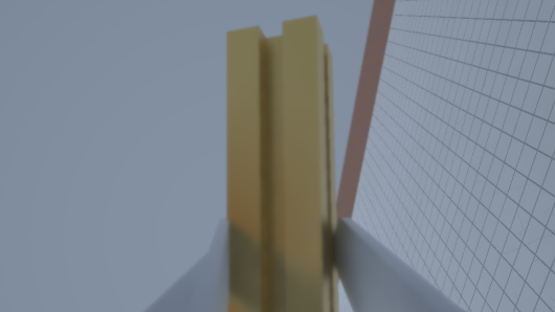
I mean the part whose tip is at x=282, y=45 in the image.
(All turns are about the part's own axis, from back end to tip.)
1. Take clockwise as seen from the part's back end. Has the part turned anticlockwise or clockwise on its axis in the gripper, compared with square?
anticlockwise

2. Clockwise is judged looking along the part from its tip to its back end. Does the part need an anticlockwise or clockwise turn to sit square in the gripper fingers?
anticlockwise
